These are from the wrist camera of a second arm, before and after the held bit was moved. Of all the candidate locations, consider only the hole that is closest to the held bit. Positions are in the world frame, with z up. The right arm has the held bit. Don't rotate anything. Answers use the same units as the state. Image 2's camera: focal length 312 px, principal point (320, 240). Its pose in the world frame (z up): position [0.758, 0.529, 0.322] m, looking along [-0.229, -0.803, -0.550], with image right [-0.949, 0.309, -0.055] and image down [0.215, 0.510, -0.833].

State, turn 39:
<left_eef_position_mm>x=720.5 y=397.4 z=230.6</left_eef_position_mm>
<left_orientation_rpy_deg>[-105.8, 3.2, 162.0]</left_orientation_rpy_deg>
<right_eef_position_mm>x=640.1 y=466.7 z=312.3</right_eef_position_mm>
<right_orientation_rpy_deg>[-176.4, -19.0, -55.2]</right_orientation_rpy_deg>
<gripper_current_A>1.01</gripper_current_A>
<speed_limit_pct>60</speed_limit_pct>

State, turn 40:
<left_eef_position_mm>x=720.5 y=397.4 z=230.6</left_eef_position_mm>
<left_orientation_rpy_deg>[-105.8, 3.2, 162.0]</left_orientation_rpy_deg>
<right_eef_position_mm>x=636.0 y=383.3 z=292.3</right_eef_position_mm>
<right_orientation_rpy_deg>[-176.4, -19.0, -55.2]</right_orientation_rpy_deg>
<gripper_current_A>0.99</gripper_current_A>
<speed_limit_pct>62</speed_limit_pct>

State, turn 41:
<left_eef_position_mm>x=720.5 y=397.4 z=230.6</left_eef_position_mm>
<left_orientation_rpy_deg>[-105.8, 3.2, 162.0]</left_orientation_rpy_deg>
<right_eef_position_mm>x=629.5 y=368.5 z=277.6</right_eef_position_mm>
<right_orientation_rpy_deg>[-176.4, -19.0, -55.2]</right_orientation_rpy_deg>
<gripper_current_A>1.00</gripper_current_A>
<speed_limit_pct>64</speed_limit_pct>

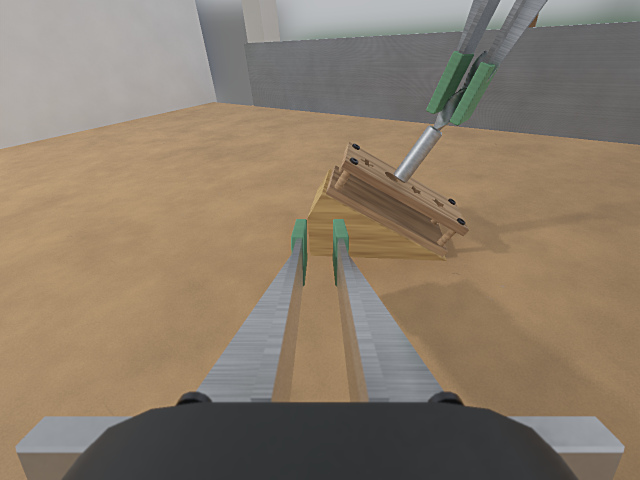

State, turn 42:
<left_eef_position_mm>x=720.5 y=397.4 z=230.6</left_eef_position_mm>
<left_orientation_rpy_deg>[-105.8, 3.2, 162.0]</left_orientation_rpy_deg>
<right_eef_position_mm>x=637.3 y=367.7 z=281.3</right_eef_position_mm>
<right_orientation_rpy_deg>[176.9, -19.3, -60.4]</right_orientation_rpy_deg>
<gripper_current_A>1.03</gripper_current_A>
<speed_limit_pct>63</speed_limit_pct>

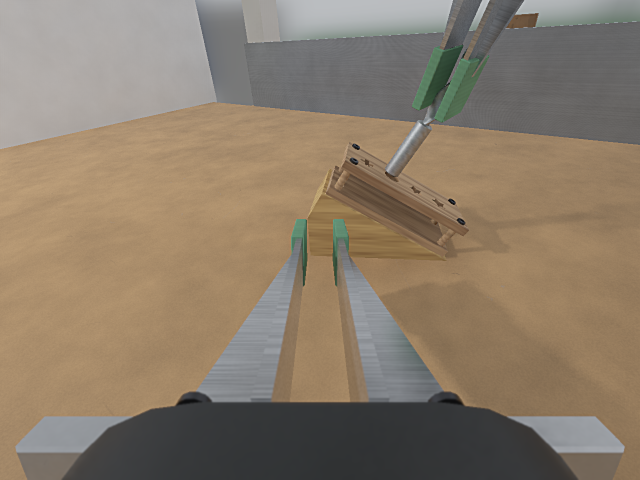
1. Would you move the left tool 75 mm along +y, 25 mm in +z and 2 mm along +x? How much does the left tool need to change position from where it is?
x=2.0 y=75.0 z=25.0
